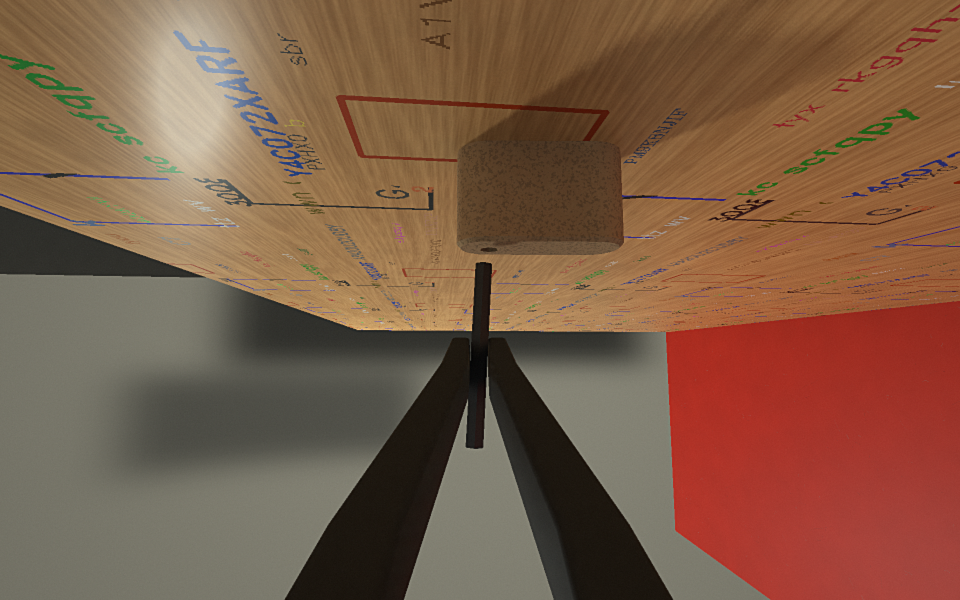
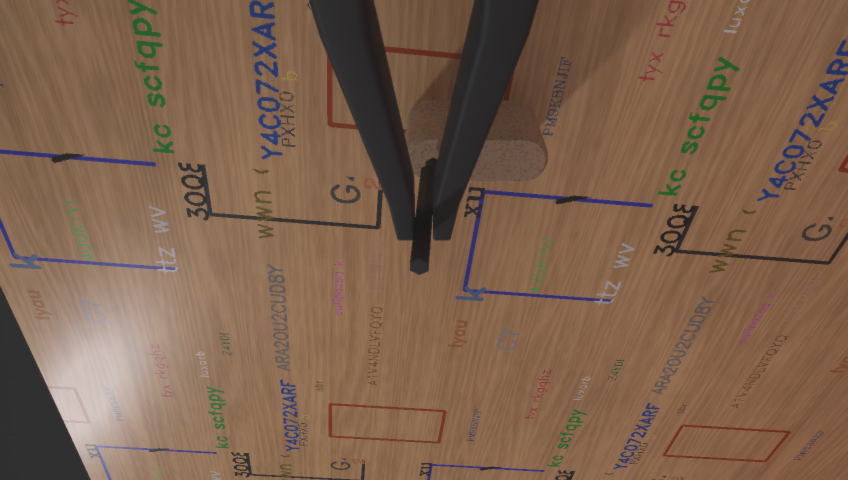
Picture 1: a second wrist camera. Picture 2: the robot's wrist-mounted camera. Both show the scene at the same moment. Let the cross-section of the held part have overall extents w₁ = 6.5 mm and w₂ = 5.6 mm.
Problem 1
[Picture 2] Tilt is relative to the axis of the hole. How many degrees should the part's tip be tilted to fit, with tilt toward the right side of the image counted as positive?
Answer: -3°
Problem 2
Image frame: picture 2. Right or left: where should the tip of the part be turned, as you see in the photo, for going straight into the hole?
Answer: left
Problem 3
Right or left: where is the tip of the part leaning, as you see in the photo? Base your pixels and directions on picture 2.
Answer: right
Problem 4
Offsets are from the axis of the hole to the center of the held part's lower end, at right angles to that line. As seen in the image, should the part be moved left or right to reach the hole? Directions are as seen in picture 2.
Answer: Right
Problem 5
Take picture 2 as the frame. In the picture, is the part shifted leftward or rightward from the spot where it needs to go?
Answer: It's shifted leftward.
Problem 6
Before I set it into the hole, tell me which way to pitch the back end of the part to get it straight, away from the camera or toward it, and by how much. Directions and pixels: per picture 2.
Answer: Away from the camera by 3°
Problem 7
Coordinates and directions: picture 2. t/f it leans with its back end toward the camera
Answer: true
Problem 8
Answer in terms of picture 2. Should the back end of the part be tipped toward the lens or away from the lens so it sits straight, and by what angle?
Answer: Away from the lens, 3°
